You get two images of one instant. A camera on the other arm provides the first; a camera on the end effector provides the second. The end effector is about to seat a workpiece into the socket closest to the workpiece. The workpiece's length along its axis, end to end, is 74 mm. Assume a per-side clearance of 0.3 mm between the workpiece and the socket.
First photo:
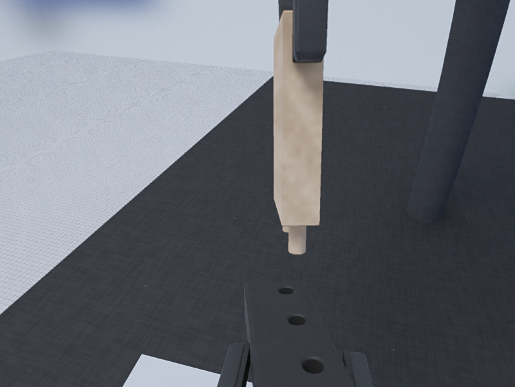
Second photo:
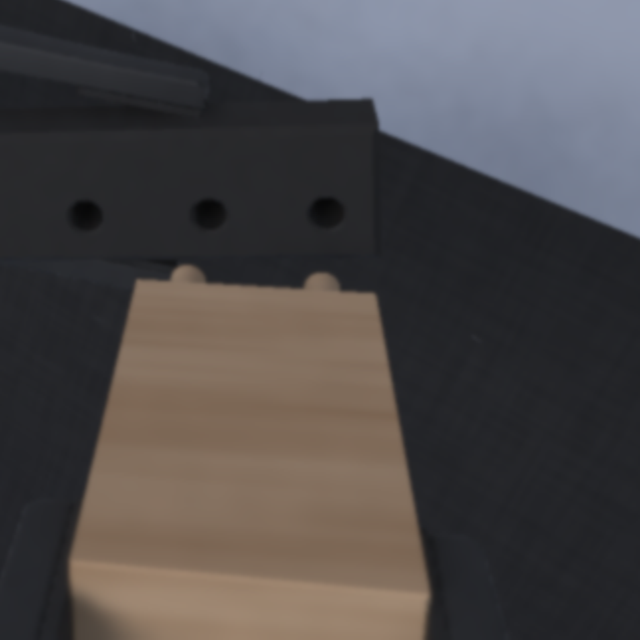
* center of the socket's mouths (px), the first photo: [291, 303]
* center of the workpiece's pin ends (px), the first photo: [293, 241]
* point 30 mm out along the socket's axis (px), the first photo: [291, 230]
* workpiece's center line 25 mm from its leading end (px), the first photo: [293, 174]
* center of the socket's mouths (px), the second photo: [267, 215]
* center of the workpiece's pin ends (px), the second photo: [254, 283]
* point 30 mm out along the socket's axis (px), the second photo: [267, 292]
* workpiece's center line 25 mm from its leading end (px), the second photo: [252, 365]
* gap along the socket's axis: 26.5 mm
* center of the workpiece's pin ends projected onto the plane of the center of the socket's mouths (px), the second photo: [256, 216]
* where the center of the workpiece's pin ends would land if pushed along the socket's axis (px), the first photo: [292, 306]
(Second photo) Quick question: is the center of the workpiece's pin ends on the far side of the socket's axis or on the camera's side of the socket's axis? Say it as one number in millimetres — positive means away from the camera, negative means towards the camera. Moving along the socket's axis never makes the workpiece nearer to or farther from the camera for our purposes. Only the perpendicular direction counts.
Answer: 0.3
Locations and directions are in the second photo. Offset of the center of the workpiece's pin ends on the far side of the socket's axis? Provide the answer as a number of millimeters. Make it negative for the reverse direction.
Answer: 0.3
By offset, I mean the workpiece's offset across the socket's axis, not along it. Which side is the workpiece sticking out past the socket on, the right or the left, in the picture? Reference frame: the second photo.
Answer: left
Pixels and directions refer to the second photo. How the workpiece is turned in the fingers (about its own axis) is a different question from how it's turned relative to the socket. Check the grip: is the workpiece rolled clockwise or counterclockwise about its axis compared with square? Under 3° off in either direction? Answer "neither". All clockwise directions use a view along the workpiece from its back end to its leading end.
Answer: neither
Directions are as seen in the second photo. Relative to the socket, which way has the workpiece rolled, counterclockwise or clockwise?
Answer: clockwise
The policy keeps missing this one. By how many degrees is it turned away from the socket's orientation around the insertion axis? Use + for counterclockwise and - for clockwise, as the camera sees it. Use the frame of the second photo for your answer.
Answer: -4°
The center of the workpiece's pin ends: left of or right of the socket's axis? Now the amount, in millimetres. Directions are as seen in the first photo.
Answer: 0.6 mm right
